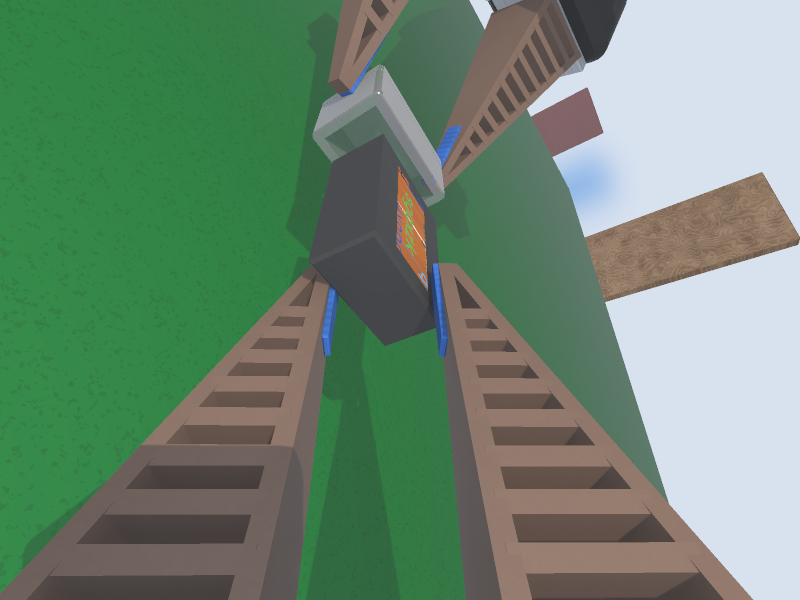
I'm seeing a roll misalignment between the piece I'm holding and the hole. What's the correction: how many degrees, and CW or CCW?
2.7° CCW
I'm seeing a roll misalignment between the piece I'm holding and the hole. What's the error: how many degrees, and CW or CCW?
2.7° CW
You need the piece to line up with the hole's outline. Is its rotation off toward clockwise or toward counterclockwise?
It's off toward clockwise.
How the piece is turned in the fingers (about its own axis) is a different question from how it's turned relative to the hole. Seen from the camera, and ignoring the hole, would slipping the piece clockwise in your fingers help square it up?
Yes
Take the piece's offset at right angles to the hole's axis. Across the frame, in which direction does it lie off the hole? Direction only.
right
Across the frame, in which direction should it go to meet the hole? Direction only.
left
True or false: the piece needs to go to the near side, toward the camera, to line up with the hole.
True
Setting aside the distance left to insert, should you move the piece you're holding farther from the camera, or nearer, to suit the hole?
Nearer
